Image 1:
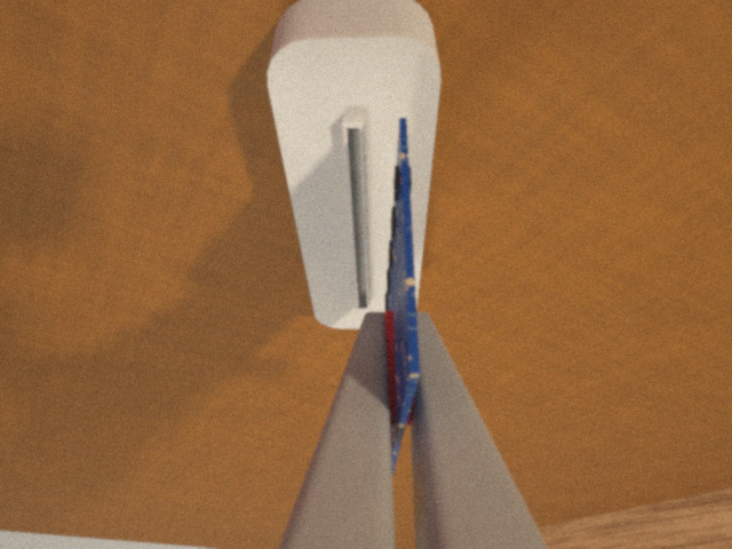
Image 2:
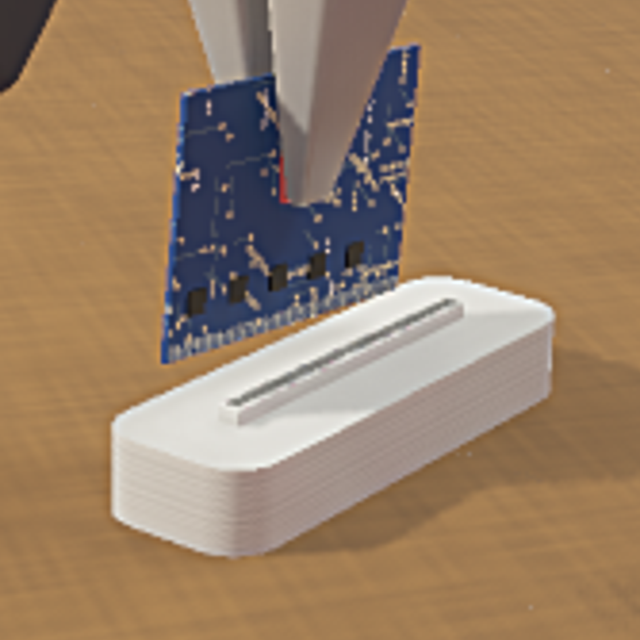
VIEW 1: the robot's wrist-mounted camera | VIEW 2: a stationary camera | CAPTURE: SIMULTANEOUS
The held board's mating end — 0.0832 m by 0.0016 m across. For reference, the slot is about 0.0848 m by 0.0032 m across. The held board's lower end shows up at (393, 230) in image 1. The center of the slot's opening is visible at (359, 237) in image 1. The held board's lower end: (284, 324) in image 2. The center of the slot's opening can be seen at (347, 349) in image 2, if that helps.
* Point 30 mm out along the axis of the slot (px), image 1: (358, 316)
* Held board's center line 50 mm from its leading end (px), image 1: (397, 392)
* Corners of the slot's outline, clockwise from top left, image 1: (346, 129), (359, 129), (367, 307), (358, 307)
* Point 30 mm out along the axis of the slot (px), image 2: (352, 227)
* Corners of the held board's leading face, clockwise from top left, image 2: (165, 361), (386, 289), (391, 291), (171, 363)
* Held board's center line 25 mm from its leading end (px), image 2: (293, 221)
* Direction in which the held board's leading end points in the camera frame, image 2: [-0.11, 0.97, 0.22]
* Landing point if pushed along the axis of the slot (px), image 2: (283, 351)
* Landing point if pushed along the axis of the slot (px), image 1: (392, 214)
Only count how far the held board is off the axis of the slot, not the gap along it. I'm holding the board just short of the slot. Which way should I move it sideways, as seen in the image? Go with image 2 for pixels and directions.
Right.
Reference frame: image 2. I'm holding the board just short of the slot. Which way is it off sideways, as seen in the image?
Left.
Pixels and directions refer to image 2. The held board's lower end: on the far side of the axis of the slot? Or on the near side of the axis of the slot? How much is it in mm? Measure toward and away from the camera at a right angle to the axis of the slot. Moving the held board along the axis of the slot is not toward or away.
Near side, 2.0 mm
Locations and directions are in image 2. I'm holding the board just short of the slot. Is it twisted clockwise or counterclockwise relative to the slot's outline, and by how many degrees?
Clockwise, 2 degrees.
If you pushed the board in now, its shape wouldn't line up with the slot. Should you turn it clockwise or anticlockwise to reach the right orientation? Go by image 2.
Turn it anticlockwise.
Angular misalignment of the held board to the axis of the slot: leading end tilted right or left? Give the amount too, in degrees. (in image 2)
Left, 3°
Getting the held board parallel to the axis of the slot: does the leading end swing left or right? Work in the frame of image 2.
Right
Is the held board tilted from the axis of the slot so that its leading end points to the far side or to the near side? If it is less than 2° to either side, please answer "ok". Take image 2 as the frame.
Near side
